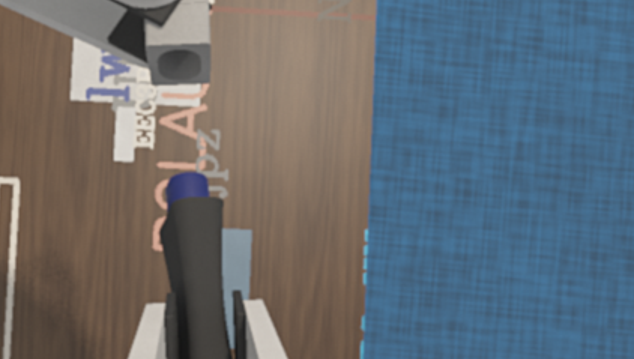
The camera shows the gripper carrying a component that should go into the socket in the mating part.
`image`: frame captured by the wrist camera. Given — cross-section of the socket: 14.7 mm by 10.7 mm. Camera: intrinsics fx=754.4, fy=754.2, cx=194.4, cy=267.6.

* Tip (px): (186, 182)
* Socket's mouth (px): (179, 65)
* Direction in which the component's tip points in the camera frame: [-0.09, -0.96, 0.28]
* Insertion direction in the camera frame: [-0.03, -0.97, 0.26]
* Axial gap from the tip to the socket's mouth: 24.6 mm
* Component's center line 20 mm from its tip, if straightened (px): (188, 258)
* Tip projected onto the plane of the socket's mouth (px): (183, 95)

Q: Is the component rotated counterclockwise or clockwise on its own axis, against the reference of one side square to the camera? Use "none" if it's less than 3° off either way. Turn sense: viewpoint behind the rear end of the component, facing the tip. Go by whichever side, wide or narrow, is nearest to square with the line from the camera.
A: Clockwise

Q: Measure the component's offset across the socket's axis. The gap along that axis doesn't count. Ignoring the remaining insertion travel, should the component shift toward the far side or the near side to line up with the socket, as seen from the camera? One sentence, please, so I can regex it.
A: It should shift toward the near side.

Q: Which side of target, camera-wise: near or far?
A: Far.

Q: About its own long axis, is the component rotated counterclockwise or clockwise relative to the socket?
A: Clockwise

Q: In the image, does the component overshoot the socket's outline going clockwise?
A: Yes.

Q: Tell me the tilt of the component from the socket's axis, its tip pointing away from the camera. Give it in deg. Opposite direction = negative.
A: 1.1

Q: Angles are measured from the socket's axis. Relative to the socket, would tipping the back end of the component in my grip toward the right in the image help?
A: No

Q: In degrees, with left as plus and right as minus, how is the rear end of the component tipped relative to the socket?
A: -3.5°

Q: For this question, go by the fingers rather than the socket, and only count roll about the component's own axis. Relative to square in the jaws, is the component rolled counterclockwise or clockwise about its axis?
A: Clockwise
